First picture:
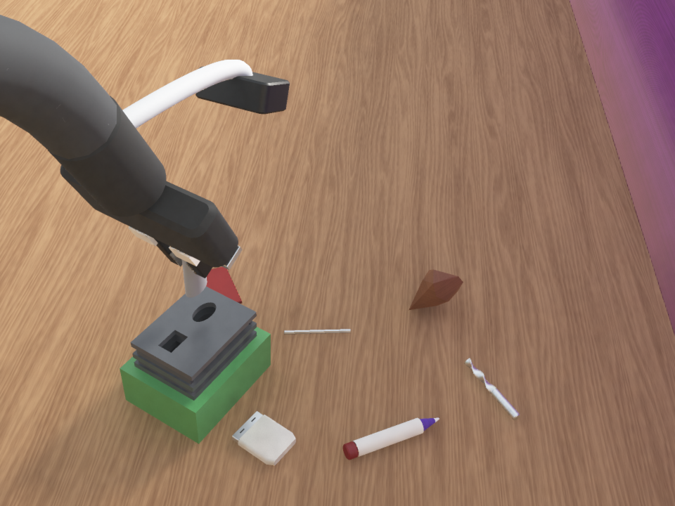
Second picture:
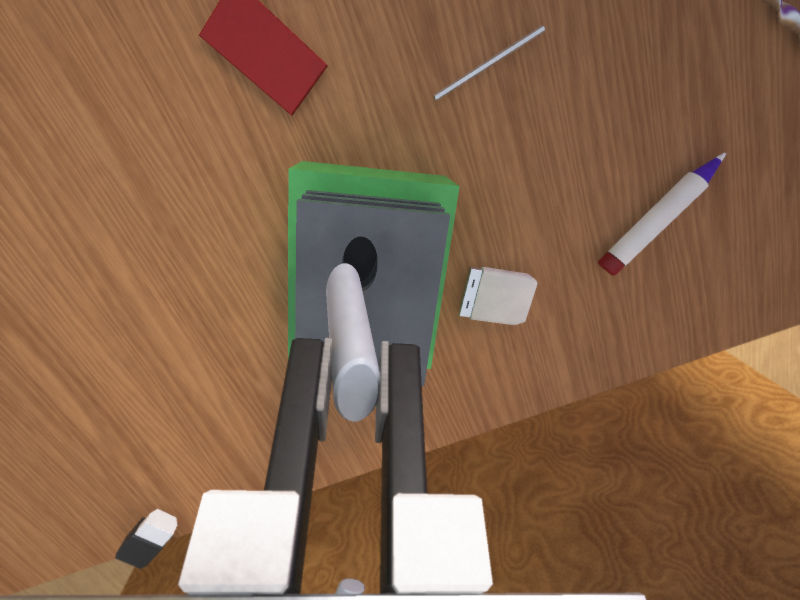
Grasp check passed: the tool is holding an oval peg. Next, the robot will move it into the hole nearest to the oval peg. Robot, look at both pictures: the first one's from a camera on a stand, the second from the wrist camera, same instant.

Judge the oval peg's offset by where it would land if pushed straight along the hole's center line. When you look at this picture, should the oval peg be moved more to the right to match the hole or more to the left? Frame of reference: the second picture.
right

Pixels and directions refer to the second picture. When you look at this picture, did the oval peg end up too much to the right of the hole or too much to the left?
left

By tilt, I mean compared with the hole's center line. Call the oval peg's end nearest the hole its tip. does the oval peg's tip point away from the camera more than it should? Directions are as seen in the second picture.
no

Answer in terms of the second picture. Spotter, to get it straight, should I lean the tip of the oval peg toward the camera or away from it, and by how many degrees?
Away from the camera, 8°

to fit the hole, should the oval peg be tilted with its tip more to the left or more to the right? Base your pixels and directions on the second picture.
right

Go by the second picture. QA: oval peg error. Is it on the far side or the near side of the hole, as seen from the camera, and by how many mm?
Far side, 2 mm
